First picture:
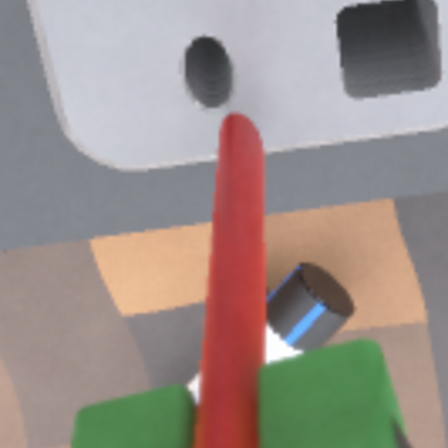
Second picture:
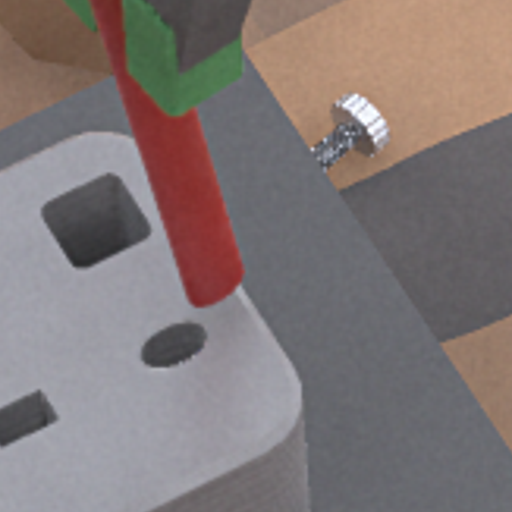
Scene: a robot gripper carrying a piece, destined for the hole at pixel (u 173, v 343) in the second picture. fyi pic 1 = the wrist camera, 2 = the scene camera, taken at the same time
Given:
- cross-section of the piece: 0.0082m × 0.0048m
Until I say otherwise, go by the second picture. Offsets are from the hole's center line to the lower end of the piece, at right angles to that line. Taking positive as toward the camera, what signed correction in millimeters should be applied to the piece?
+5.4 mm
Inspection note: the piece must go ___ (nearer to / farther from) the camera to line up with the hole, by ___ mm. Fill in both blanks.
Nearer to, 5.4 mm
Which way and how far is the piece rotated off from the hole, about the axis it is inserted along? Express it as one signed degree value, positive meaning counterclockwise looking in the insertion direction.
+8°
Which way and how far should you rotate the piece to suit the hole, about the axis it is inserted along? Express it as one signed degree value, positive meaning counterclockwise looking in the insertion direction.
-8°
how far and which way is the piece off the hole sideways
6.0 mm right
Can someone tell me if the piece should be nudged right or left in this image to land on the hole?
It should be nudged left.
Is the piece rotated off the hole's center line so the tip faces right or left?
Right
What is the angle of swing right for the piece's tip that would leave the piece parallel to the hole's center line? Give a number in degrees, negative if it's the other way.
-6
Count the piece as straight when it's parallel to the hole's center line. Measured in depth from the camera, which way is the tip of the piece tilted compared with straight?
Away from the camera
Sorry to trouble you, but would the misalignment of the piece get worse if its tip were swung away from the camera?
Yes
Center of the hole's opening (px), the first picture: (208, 74)
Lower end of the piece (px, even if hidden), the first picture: (241, 144)
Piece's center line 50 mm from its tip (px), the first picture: (234, 358)
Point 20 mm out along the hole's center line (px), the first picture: (205, 153)
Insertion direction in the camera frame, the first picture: [-0.01, -0.56, 0.83]
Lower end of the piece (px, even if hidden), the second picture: (216, 285)
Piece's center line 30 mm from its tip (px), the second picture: (177, 162)
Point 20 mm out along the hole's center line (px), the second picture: (163, 256)
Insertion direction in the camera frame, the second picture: [0.07, 0.44, 0.90]
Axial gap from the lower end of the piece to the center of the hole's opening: 3.4 mm
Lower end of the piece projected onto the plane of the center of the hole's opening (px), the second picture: (217, 300)
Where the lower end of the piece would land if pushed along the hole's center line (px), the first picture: (241, 131)
